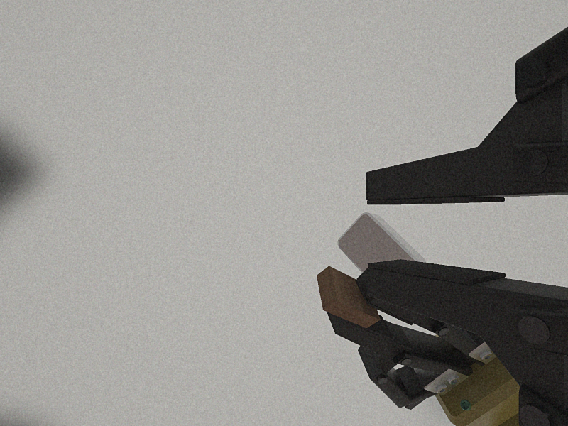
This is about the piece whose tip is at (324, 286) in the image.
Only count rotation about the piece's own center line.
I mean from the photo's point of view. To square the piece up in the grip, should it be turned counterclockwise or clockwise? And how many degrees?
11° counterclockwise
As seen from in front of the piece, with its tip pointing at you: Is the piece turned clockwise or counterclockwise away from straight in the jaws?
Clockwise
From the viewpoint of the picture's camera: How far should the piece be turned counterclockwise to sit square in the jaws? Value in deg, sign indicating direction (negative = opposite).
11
